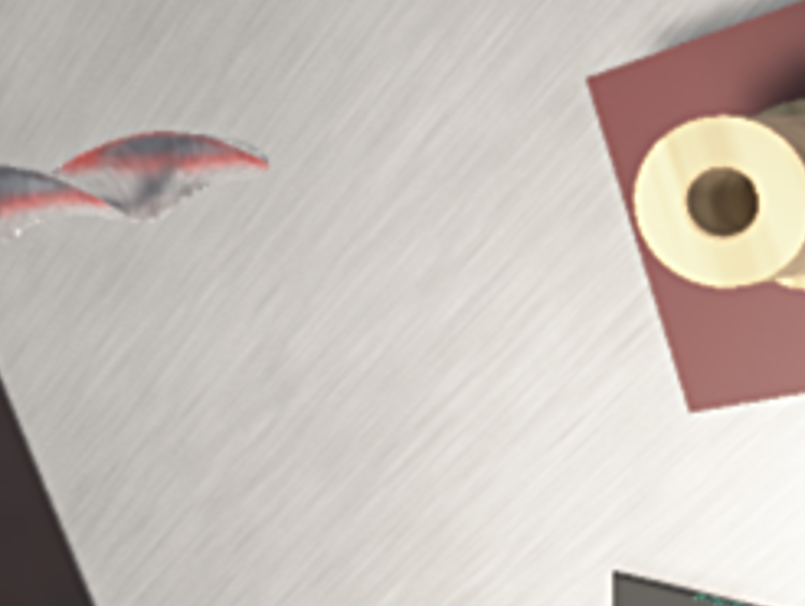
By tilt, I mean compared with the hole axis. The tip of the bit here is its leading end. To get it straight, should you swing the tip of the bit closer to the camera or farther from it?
farther

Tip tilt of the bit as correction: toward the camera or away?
As correction, the tip should be tilted 6° away from the camera.

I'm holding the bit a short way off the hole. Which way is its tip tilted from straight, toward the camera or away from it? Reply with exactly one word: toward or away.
toward

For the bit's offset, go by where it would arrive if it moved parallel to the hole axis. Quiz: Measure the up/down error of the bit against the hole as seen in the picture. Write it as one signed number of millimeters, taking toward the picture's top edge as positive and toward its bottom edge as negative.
+7 mm

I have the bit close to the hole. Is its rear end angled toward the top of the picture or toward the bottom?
Bottom

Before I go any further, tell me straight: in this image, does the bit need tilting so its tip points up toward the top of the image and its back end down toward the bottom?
No

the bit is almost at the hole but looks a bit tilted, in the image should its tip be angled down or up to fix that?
its tip should be angled down.

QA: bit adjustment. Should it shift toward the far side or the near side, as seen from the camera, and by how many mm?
Near side, 5 mm
